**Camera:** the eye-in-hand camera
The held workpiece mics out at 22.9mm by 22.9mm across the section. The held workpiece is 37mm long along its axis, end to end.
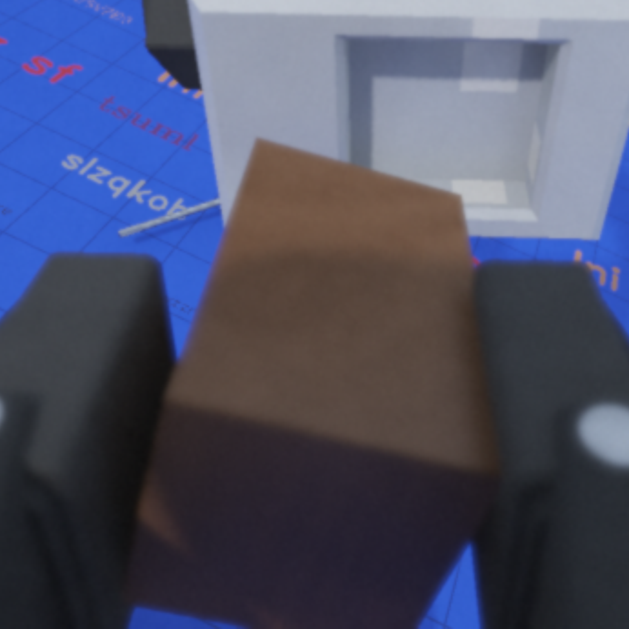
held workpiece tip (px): (332, 249)
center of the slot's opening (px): (445, 136)
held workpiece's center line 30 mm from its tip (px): (308, 464)
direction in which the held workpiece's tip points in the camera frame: [0.02, -0.50, 0.87]

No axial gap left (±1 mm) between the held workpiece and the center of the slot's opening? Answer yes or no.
no
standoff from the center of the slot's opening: 23 mm
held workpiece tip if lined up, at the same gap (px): (454, 248)
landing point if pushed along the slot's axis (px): (344, 138)

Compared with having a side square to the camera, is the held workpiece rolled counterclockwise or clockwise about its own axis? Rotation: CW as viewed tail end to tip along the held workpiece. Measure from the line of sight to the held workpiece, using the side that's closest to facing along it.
clockwise

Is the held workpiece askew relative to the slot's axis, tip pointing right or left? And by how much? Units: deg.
left, 1°

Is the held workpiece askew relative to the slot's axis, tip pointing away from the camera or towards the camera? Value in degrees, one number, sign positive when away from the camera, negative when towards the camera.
9

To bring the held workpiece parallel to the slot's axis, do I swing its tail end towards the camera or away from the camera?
away

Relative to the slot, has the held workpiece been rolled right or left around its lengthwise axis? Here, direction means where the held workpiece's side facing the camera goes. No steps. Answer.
right

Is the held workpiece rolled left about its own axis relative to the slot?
no

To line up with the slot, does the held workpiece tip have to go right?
yes

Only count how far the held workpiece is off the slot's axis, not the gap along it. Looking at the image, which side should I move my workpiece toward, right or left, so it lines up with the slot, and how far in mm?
Right, 14 mm

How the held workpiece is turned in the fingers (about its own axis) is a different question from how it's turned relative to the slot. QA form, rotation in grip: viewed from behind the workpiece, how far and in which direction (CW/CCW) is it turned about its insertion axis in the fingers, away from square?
17° CW

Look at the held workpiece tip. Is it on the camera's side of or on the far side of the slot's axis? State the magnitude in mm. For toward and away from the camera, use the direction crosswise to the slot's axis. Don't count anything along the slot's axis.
far side, 1 mm

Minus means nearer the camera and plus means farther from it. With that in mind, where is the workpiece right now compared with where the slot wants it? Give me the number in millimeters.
+1 mm
